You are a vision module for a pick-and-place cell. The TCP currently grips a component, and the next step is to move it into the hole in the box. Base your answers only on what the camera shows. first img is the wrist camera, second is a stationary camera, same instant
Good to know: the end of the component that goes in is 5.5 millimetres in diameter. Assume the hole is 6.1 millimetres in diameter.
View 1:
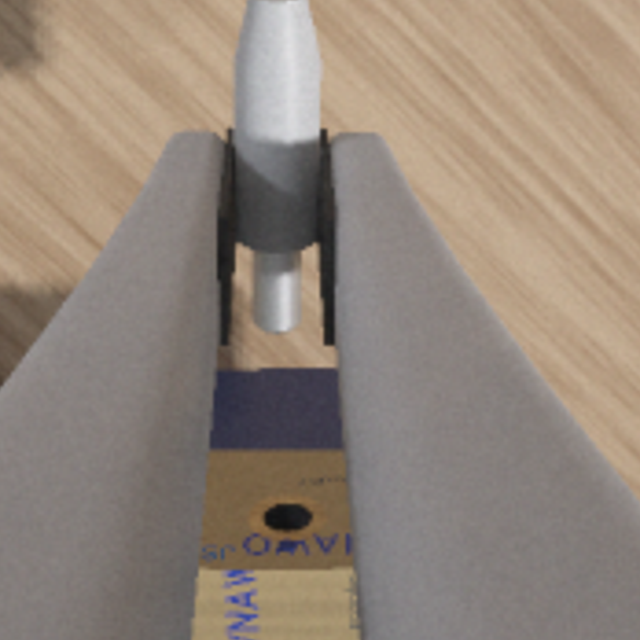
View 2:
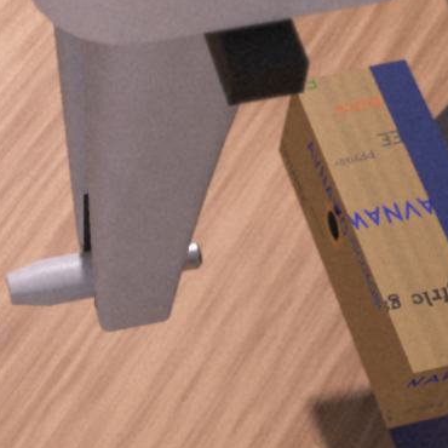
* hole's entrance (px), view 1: [287, 517]
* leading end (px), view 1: [276, 325]
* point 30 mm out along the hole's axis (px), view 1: [281, 302]
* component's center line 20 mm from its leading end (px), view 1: [277, 157]
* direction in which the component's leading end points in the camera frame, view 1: [0.00, 0.96, 0.29]
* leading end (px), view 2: [199, 253]
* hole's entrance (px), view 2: [333, 225]
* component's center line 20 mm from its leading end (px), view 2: [99, 272]
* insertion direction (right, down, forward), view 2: [0.97, -0.19, 0.13]
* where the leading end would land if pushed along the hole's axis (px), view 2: [335, 225]
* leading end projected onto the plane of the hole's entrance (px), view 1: [282, 523]

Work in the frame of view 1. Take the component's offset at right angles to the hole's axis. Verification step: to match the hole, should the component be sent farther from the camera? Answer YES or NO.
YES

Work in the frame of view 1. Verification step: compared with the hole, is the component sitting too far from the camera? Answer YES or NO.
NO

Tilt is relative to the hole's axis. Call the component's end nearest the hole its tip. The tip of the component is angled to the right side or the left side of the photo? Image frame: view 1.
It is angled to the left side.

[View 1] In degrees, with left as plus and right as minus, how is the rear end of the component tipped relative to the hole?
-2°

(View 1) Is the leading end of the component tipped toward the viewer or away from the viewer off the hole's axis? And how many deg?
0°

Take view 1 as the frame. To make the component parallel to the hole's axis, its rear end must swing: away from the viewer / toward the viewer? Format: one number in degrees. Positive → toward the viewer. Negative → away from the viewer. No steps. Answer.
0
